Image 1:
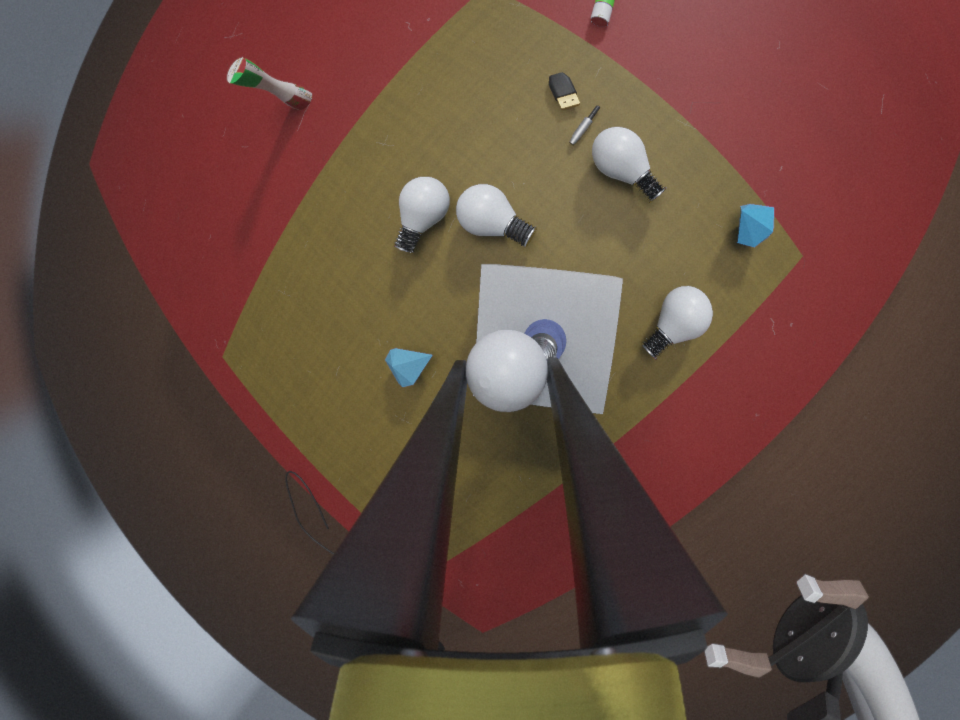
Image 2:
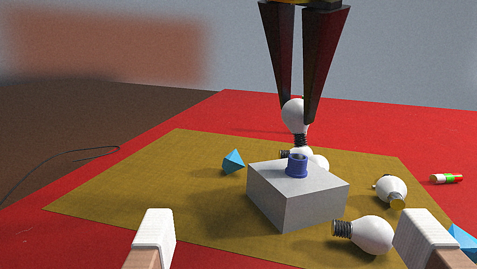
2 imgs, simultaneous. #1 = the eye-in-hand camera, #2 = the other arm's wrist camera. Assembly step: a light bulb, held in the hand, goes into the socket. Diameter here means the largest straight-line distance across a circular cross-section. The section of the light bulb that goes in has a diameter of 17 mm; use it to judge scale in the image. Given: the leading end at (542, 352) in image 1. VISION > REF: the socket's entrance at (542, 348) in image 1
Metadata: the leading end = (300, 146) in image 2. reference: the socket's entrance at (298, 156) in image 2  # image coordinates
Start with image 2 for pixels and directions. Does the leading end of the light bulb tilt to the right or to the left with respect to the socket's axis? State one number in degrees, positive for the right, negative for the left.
+14
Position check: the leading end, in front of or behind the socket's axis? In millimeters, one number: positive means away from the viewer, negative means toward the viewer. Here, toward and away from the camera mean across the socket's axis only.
-0.6
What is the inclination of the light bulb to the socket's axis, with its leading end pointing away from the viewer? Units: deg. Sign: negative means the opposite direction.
-14
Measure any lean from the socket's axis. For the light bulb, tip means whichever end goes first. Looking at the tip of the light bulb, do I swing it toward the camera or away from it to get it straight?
Away
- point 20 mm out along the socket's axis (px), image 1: (538, 356)
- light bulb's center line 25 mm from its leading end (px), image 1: (520, 363)
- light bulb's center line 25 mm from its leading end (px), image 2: (298, 125)
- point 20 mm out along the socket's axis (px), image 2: (300, 140)
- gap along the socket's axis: 13.2 mm
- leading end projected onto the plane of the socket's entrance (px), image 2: (299, 157)
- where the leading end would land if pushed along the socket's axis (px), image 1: (544, 347)
